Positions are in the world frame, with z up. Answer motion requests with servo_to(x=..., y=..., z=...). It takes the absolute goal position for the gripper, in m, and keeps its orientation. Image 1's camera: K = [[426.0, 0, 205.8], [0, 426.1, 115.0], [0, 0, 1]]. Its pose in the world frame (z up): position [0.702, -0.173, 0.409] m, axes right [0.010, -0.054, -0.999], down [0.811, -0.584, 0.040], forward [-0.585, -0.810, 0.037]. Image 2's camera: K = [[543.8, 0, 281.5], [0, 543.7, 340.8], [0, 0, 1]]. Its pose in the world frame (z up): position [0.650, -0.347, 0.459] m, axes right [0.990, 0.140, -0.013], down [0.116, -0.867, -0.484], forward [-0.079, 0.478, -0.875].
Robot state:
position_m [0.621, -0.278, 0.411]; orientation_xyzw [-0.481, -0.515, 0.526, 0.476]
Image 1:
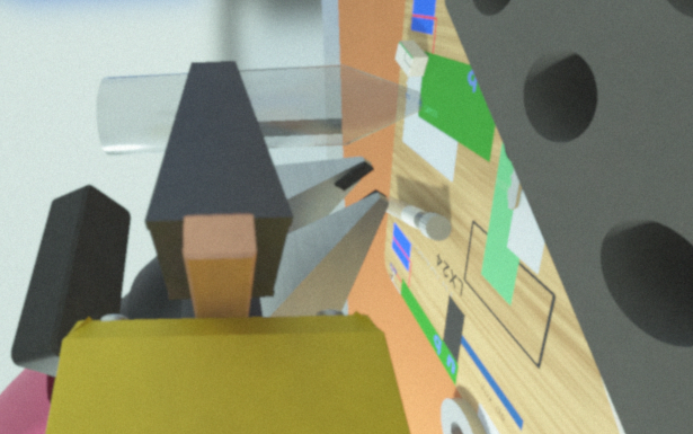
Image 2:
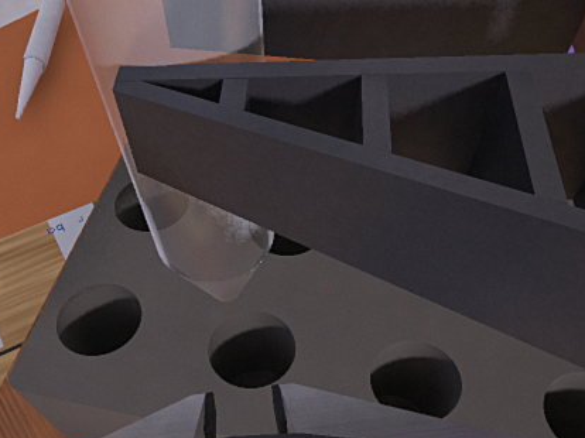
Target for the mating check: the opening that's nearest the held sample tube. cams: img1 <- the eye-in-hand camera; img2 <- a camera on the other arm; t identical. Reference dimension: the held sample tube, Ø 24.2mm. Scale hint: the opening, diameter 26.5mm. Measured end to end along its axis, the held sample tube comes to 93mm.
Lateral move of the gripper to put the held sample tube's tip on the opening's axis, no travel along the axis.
servo_to(x=0.624, y=-0.274, z=0.411)
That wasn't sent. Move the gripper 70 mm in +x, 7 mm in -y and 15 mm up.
servo_to(x=0.691, y=-0.285, z=0.426)
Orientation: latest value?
[-0.481, -0.515, 0.526, 0.476]
